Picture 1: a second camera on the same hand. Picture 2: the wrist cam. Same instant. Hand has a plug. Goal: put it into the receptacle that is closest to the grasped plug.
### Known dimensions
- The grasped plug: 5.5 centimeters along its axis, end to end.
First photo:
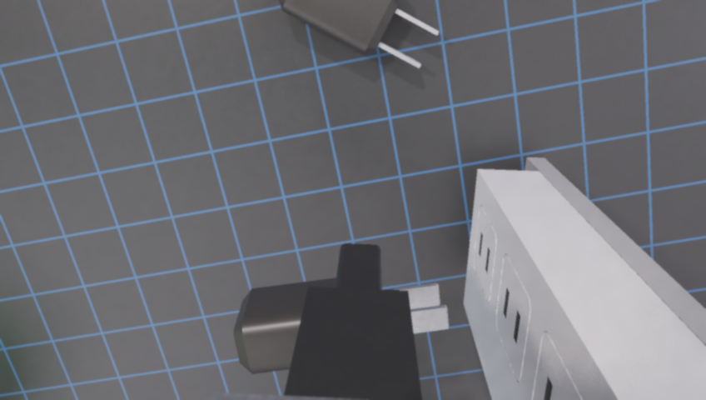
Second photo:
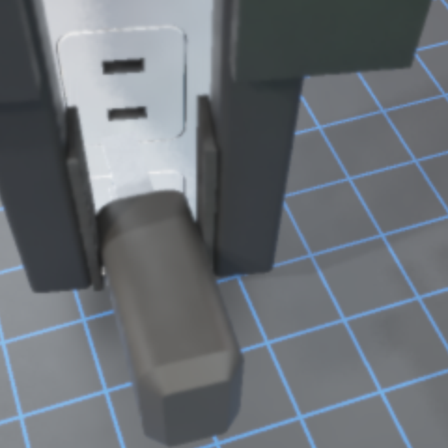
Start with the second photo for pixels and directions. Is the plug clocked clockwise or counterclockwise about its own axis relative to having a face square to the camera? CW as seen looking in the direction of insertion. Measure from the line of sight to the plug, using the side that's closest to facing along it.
Clockwise
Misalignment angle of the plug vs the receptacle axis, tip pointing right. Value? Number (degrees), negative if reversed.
-8.8
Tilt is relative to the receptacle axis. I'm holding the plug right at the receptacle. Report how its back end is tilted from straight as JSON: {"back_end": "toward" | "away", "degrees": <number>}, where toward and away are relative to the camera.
{"back_end": "toward", "degrees": 4.0}
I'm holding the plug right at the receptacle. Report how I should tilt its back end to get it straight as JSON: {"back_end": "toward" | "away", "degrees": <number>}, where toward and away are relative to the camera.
{"back_end": "away", "degrees": 4.0}
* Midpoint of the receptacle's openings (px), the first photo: (511, 314)
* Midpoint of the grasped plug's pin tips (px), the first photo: (443, 304)
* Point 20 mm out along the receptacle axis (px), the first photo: (437, 311)
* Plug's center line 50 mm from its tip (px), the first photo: (260, 328)
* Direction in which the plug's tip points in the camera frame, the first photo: [0.99, -0.13, -0.01]
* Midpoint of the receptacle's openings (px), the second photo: (125, 91)
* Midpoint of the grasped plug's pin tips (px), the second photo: (120, 161)
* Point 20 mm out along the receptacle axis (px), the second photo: (131, 166)
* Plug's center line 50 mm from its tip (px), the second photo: (188, 386)
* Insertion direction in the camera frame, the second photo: [-0.09, -0.85, 0.52]
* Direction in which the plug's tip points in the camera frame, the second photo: [-0.24, -0.79, 0.56]
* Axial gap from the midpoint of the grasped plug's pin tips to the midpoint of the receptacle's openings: 18.5 mm
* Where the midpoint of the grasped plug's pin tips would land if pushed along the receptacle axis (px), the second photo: (115, 91)
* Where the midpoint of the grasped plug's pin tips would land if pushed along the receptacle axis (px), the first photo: (512, 307)
